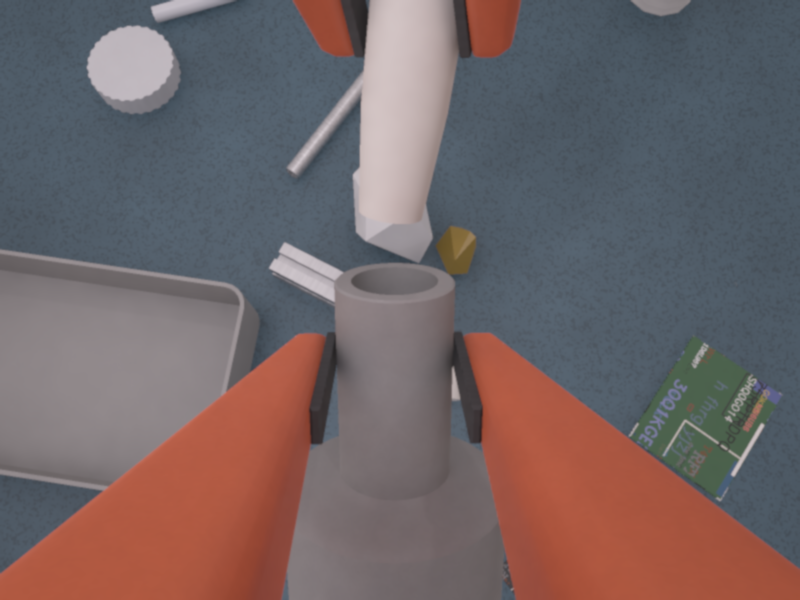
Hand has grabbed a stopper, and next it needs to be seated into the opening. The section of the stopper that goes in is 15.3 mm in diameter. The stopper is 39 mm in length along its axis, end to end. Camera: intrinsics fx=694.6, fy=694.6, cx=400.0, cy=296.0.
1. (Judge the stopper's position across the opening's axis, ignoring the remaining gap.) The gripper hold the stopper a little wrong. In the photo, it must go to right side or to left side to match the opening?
Right side
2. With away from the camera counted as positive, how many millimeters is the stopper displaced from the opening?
5.5 mm
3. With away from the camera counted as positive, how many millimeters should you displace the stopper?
-5.5 mm
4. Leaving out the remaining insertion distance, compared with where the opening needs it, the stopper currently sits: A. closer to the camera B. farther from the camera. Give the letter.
B
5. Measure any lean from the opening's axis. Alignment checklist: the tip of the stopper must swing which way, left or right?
right
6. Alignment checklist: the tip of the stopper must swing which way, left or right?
right
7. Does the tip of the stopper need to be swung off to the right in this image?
Yes.
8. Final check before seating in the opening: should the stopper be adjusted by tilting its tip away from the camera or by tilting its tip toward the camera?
It should be adjusted by tilting its tip 3° toward the camera.
